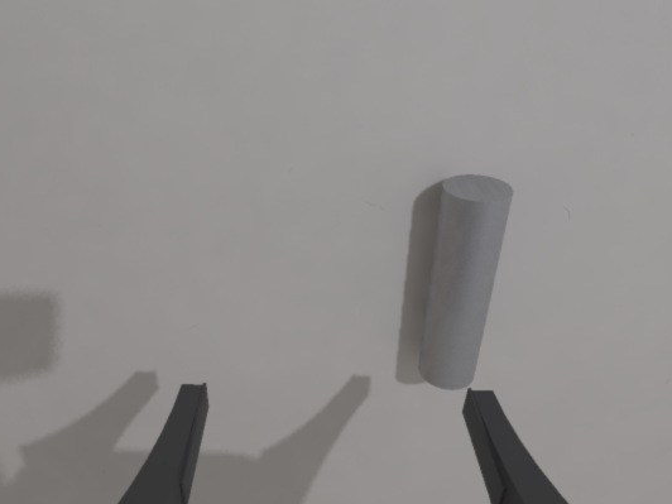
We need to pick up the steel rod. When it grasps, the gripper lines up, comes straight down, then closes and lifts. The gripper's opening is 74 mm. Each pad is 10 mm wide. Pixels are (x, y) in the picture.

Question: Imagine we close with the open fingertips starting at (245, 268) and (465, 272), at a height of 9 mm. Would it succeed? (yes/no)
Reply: no
